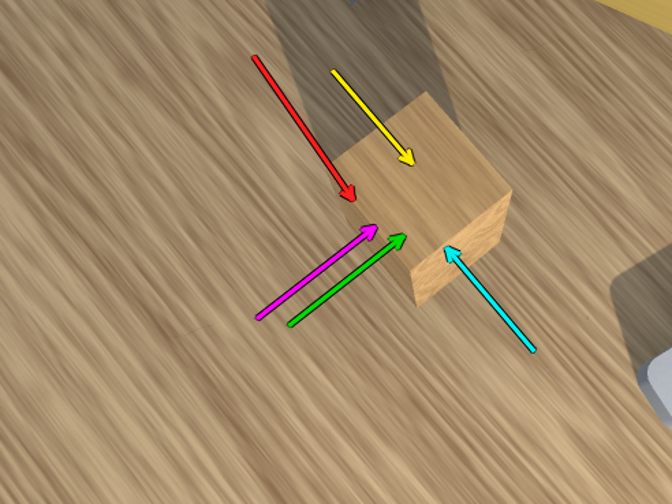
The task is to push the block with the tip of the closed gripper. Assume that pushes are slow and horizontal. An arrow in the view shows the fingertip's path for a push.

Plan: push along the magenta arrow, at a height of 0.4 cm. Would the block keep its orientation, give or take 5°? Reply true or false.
false
